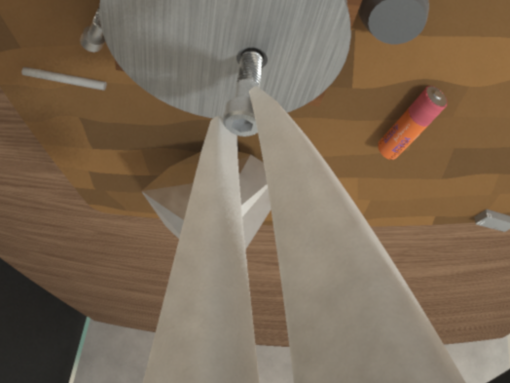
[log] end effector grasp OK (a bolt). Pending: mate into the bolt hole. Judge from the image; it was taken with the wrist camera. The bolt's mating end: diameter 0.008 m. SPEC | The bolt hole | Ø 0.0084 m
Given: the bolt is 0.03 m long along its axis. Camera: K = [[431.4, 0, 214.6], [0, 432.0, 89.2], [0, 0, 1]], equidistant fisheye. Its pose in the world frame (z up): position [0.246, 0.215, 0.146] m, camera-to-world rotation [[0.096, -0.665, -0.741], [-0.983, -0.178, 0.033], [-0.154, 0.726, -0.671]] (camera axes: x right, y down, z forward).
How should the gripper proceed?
It's lined up and straight, so slide it straight in.
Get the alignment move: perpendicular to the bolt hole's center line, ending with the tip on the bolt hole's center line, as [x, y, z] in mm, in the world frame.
[-0.1, -0.1, 0.0]
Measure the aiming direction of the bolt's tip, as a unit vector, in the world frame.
[0.00, 0.00, -1.00]
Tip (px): (251, 59)
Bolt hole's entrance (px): (251, 59)
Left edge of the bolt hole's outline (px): (240, 57)
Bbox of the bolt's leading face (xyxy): [241, 51, 262, 66]
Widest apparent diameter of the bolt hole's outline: 23 px
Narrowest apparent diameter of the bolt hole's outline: 17 px
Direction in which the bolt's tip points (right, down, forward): [0.15, -0.72, 0.67]
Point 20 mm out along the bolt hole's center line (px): (246, 100)
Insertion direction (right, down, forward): [0.15, -0.73, 0.67]
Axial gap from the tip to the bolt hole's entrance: 0.2 mm
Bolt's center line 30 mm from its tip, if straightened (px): (242, 124)
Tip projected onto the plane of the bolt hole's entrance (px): (251, 58)
